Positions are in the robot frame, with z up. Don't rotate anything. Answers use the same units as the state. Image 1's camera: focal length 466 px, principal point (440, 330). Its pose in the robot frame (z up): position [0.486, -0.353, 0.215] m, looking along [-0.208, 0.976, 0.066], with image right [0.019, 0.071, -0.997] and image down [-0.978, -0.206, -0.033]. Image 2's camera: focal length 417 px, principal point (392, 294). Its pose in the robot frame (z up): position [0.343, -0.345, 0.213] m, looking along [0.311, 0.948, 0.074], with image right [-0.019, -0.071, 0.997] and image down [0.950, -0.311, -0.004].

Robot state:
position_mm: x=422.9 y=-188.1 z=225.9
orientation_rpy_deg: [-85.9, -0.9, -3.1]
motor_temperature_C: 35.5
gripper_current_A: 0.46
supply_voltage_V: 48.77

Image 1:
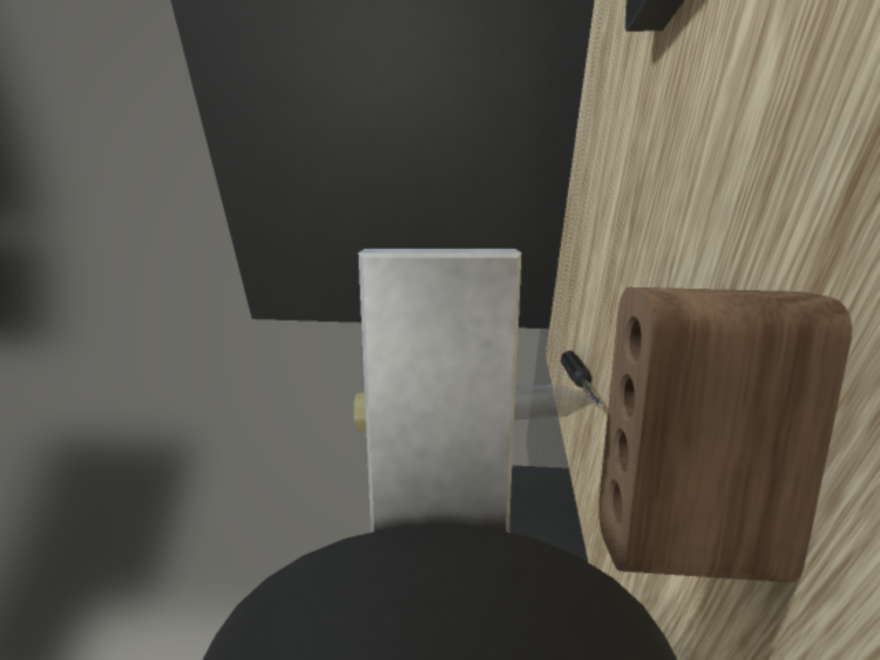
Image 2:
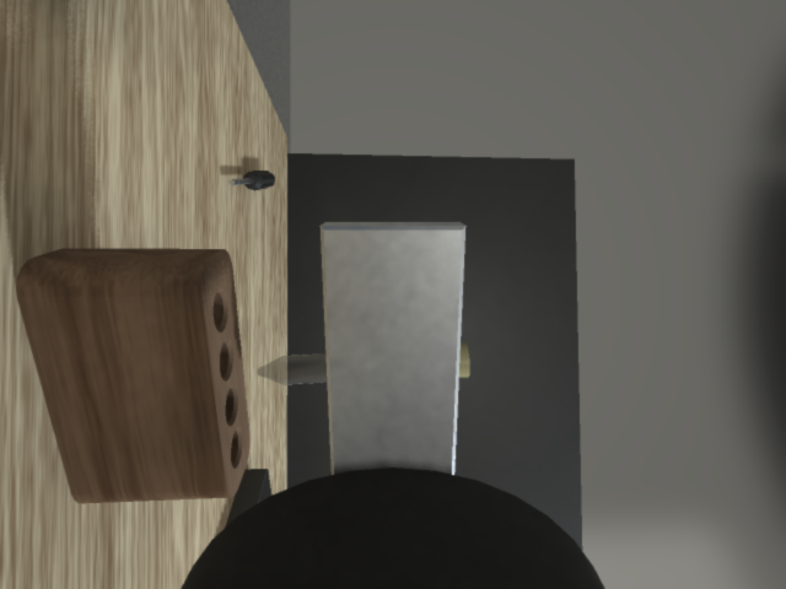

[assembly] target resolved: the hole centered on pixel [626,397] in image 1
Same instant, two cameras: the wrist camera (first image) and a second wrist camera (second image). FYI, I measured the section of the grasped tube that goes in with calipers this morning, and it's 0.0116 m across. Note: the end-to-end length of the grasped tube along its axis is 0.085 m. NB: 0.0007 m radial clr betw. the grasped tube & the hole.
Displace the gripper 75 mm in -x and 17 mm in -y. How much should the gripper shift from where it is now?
x=-75.0 y=-17.0 z=0.0
